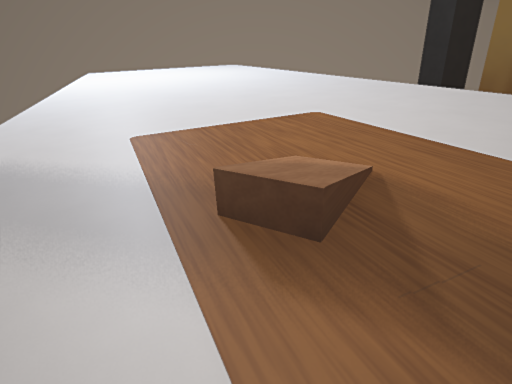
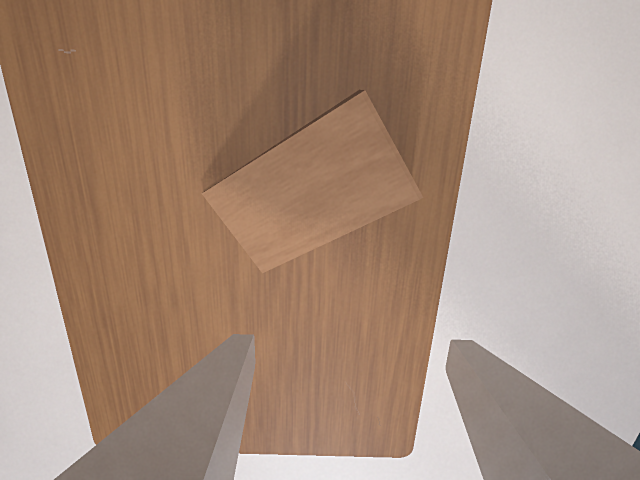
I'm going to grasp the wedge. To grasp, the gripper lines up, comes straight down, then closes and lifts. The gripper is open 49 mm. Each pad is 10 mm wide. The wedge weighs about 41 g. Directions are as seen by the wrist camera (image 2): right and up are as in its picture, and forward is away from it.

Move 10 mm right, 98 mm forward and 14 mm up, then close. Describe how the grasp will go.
The fingers miss it, and close on air.

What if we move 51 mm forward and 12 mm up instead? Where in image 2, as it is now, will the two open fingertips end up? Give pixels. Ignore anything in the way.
(277, 281) and (404, 285)

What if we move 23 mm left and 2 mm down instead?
(164, 356) and (358, 360)
